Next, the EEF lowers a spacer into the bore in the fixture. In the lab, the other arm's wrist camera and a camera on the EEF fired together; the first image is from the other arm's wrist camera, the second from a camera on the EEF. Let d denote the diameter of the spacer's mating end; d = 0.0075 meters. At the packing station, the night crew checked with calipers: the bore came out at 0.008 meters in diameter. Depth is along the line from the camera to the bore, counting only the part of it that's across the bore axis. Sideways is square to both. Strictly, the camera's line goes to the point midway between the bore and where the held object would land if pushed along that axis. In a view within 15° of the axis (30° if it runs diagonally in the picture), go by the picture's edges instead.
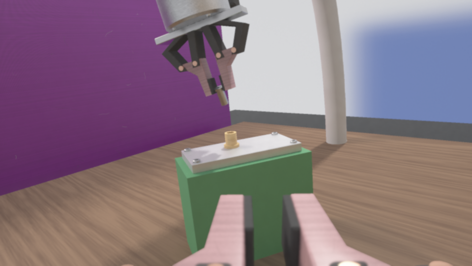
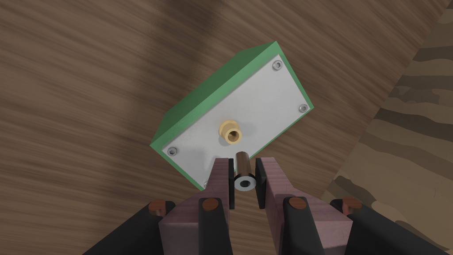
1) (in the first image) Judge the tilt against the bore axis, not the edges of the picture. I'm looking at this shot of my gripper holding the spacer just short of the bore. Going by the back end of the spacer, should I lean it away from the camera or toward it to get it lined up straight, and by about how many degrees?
Away from the camera, 11°

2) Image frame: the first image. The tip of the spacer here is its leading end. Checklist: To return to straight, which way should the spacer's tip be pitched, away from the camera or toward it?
The tip should be pitched 11° toward the camera.

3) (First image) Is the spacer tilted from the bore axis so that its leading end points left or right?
right

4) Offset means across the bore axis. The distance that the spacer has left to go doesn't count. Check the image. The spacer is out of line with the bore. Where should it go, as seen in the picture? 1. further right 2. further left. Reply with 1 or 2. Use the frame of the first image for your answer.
1
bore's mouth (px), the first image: (230, 132)
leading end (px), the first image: (225, 103)
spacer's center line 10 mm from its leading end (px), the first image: (221, 94)
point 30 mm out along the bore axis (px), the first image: (227, 102)
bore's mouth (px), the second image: (233, 136)
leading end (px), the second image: (241, 156)
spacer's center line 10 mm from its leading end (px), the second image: (243, 171)
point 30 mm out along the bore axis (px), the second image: (246, 157)
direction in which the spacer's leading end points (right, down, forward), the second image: [-0.03, -0.54, 0.84]
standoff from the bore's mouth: 28.8 mm
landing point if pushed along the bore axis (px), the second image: (230, 136)
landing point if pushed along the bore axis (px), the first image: (228, 132)
